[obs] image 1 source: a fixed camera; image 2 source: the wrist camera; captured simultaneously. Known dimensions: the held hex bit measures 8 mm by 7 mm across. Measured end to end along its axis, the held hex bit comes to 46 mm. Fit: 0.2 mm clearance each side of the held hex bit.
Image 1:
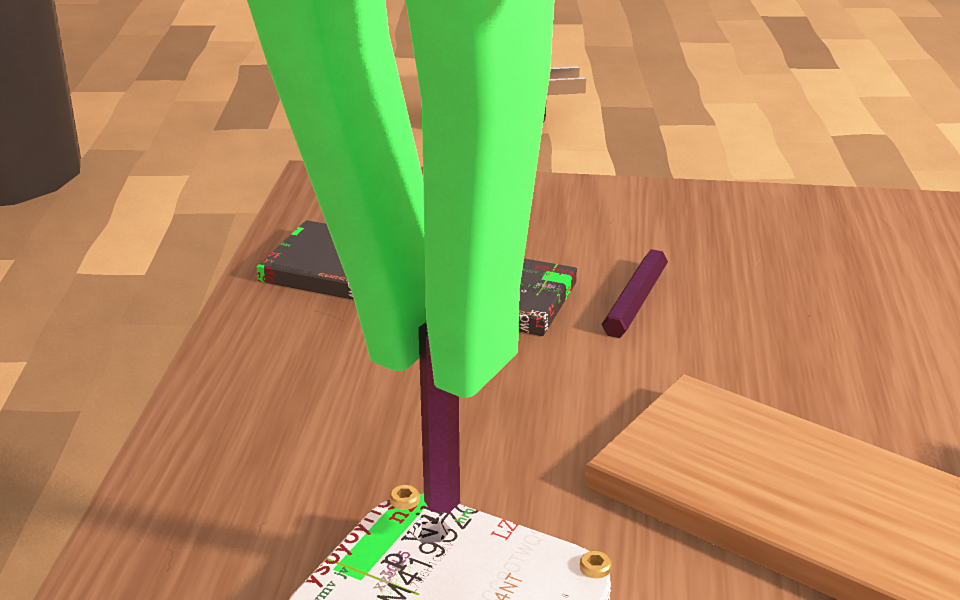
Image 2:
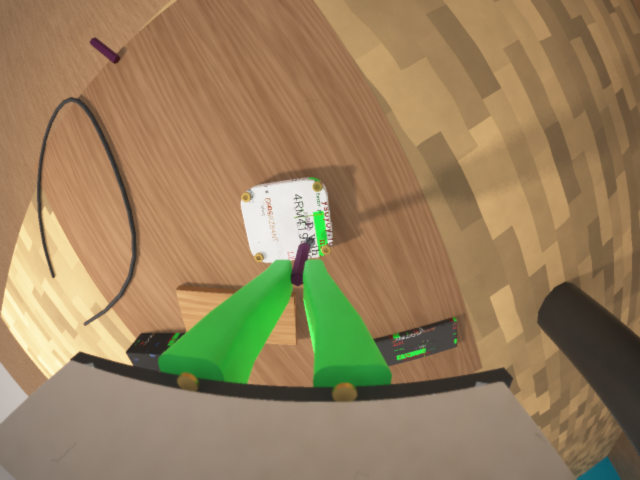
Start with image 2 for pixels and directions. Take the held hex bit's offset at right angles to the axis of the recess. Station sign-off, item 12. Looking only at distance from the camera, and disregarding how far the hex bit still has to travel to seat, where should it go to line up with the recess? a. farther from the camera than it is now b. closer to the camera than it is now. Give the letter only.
b

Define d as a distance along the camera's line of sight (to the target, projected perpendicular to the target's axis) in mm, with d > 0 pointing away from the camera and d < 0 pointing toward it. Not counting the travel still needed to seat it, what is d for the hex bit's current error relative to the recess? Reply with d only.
0.8

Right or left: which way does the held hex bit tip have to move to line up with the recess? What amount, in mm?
3.2 mm right

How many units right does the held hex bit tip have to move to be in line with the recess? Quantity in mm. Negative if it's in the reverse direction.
3.2

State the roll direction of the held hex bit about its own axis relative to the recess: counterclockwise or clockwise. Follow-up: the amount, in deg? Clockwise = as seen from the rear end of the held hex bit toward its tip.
8° clockwise

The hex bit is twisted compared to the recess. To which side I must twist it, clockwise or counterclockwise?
Counterclockwise

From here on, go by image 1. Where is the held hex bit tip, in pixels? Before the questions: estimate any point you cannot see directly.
[442, 503]

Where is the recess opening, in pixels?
[430, 530]

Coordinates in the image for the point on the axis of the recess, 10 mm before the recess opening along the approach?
[429, 495]

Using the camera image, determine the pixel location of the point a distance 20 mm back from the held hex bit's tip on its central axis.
[440, 430]

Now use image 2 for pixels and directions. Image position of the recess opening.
[309, 242]

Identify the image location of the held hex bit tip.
[304, 247]

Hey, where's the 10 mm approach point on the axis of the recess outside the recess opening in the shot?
[308, 247]

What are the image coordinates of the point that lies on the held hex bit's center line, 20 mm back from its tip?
[301, 259]

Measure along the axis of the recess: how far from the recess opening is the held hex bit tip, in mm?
9.0 mm

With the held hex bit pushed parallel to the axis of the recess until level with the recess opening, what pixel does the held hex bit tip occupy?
[305, 242]

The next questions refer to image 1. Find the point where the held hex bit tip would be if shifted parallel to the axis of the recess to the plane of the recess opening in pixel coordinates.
[442, 535]

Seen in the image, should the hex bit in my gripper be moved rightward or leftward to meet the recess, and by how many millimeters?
Leftward, 2.7 mm

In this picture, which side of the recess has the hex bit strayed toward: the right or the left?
It has strayed toward the right.
